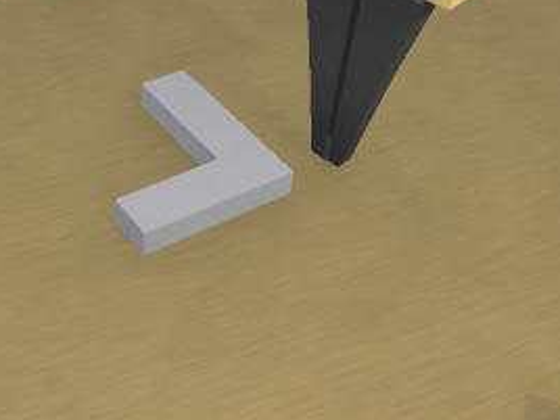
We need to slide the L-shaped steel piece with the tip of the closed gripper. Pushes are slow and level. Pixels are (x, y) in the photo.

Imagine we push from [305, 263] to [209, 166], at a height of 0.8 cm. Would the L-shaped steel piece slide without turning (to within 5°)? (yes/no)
yes
